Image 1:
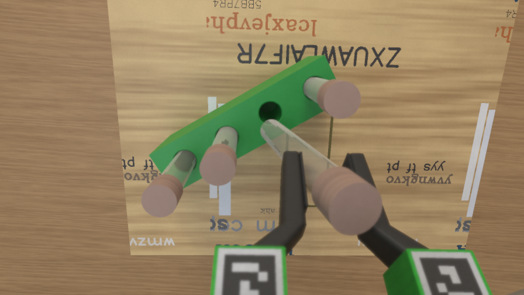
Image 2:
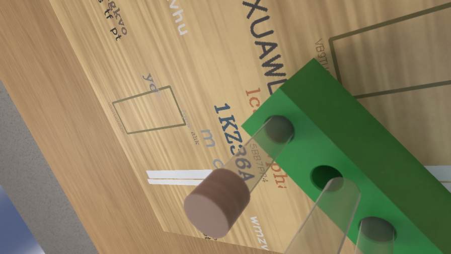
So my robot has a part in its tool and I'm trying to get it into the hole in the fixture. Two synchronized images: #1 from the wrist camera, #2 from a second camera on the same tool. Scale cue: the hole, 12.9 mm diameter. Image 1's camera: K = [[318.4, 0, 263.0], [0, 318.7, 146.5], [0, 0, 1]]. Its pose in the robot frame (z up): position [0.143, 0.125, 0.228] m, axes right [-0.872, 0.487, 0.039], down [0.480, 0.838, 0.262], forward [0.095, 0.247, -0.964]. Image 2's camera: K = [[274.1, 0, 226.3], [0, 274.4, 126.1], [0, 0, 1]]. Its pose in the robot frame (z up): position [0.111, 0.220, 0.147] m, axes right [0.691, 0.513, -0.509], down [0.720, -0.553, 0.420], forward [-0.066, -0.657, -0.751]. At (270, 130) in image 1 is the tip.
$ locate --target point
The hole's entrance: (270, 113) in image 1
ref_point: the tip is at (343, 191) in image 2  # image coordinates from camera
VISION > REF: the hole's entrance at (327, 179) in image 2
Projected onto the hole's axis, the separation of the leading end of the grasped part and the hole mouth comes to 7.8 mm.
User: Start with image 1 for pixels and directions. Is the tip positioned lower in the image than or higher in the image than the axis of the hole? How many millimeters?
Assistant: 8 mm lower
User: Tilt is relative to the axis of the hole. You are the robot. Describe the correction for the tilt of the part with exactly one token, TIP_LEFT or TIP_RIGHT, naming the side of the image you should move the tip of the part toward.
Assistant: TIP_RIGHT
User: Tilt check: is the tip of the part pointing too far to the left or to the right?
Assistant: left
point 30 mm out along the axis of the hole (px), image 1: (274, 123)
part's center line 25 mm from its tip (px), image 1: (282, 140)
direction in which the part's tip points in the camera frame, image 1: [-0.20, -0.26, 0.95]
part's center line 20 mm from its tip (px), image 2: (328, 220)
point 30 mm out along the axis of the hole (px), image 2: (305, 230)
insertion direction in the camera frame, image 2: [0.51, -0.42, 0.75]
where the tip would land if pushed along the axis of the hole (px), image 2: (347, 179)
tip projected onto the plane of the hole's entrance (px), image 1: (270, 127)
